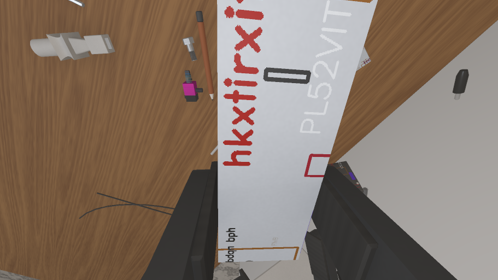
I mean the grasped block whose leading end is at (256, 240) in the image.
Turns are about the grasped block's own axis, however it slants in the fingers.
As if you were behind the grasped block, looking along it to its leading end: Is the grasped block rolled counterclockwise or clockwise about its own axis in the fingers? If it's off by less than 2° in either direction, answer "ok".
ok
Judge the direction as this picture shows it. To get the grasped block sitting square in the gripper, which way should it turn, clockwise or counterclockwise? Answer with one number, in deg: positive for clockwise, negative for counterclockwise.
0
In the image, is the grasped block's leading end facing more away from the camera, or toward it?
Away
